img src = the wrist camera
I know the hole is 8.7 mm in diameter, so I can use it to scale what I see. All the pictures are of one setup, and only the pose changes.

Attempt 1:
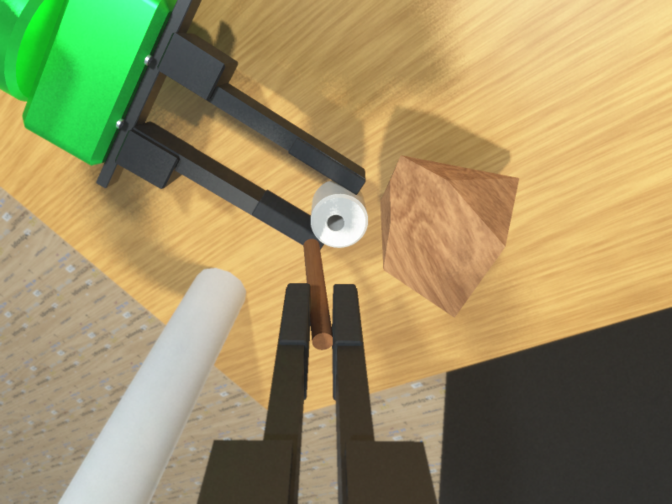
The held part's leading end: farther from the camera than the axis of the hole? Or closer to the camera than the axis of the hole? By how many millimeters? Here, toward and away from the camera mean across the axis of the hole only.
farther, 9.7 mm
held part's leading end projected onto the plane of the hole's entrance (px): (311, 241)
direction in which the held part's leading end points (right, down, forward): [-0.10, -0.49, 0.86]

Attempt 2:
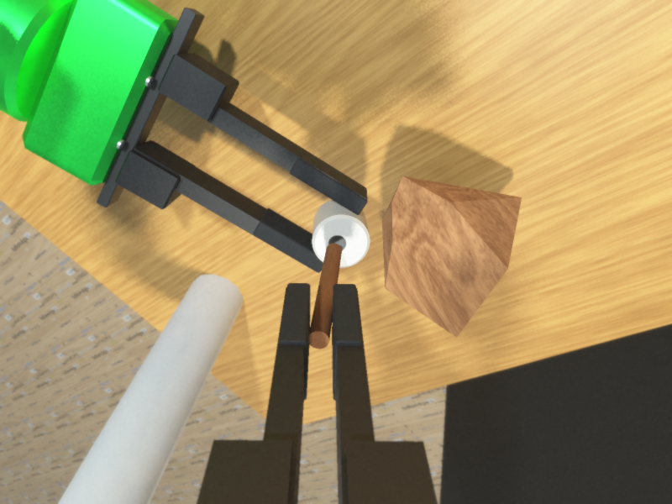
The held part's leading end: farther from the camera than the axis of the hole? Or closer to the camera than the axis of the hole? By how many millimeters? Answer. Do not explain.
farther, 3.1 mm
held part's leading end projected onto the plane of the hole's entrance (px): (333, 249)
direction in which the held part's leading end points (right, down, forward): [0.07, -0.46, 0.89]

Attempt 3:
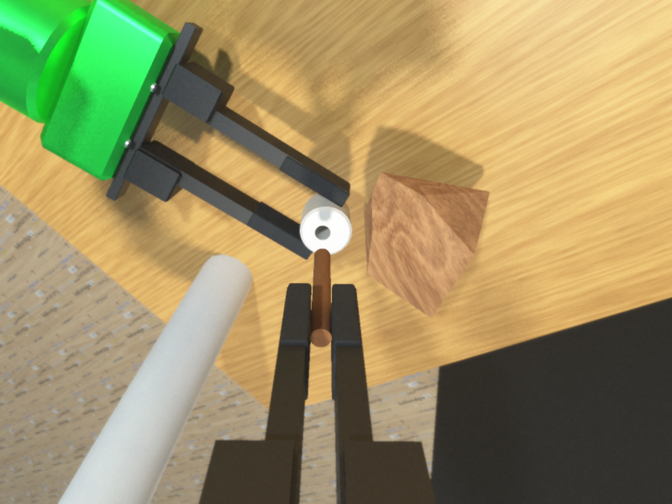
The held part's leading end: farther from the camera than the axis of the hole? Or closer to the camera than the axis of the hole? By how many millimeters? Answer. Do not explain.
0.0 mm
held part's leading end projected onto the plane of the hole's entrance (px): (322, 233)
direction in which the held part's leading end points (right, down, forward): [-0.02, -0.41, 0.91]

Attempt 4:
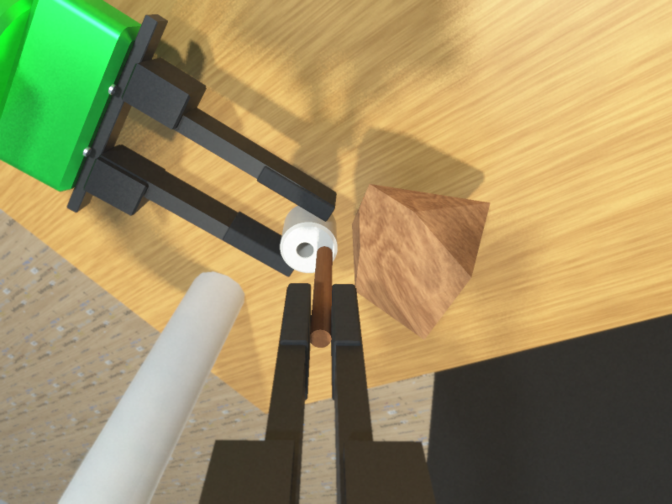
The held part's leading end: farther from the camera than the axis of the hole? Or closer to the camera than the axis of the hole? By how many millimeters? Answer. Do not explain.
farther, 0.3 mm
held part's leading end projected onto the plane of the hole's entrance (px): (324, 251)
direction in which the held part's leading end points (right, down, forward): [0.00, -0.43, 0.90]
